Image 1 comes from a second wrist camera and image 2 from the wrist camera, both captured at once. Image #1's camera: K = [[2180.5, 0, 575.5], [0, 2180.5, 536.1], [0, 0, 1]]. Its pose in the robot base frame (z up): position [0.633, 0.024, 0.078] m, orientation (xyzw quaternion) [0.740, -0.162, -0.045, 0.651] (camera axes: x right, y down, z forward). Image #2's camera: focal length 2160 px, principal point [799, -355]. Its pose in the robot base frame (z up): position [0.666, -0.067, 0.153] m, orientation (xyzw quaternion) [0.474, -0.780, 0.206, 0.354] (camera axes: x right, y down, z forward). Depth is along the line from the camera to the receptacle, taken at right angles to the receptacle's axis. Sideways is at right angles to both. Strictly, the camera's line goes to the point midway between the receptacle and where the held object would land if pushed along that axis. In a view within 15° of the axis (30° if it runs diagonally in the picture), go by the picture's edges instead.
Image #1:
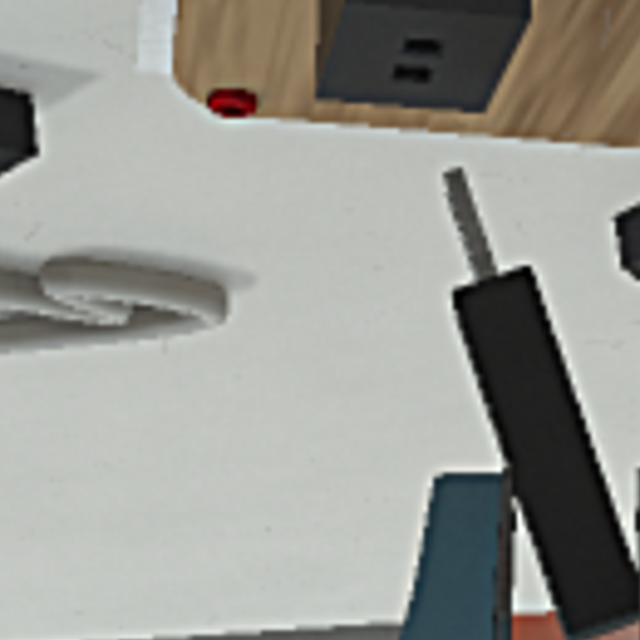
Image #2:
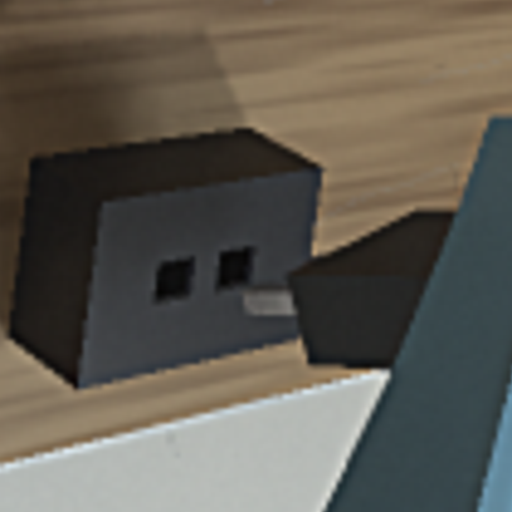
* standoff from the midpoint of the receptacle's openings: 9 mm
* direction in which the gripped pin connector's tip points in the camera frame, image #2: [-0.74, 0.17, 0.65]
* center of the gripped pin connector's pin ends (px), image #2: [283, 283]
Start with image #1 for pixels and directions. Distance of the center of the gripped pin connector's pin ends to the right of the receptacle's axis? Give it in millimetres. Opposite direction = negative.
3
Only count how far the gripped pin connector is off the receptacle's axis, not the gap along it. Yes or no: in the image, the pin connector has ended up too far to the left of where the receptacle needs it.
No
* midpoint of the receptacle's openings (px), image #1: [418, 61]
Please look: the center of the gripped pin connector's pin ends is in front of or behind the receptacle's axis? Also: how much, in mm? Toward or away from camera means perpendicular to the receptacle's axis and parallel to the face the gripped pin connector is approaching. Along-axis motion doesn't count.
0 mm
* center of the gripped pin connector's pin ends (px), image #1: [453, 181]
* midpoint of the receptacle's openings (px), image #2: [205, 274]
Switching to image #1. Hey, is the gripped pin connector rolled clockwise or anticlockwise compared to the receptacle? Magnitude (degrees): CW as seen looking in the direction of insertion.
anticlockwise, 13 degrees
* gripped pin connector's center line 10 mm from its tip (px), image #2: [371, 285]
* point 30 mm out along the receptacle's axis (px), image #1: [413, 453]
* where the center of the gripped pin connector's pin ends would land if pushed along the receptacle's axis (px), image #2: [209, 237]
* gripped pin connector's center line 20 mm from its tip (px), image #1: [540, 434]
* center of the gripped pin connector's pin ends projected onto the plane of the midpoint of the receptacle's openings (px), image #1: [454, 64]
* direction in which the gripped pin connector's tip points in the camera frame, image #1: [-0.32, -0.94, 0.10]
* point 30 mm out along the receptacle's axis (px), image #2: [466, 442]
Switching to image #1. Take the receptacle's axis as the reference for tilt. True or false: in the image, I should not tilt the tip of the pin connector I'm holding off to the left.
True
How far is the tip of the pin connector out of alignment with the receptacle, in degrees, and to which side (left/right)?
19 degrees, left
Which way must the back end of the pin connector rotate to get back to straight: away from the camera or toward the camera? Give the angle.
Toward the camera, 3°
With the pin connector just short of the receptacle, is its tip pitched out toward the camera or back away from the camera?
Out toward the camera
